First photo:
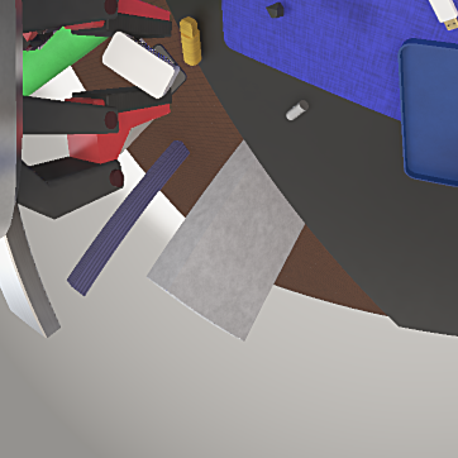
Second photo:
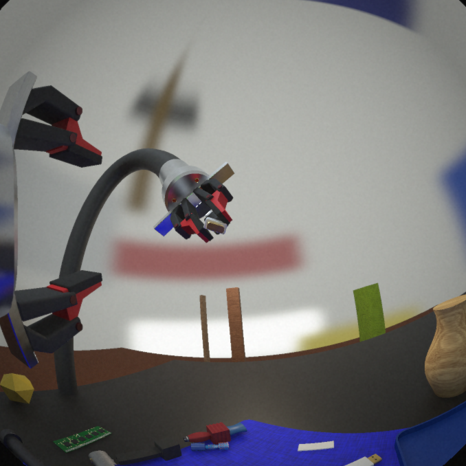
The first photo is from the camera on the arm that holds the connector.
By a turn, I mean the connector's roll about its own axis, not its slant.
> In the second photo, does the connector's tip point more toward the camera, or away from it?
Toward
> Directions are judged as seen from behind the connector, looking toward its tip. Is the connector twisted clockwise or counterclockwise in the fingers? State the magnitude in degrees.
31 deg clockwise
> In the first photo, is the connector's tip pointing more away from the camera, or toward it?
Away
